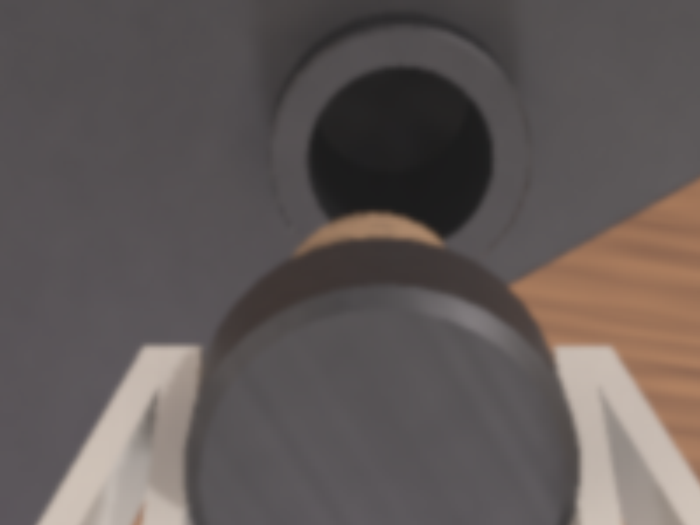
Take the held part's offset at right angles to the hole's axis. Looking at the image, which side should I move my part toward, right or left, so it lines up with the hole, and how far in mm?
Right, 2.9 mm
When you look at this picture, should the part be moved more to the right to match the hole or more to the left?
right
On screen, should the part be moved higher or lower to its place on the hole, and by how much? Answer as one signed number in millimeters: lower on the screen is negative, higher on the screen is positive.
+4.3 mm
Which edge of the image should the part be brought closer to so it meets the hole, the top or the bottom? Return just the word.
top
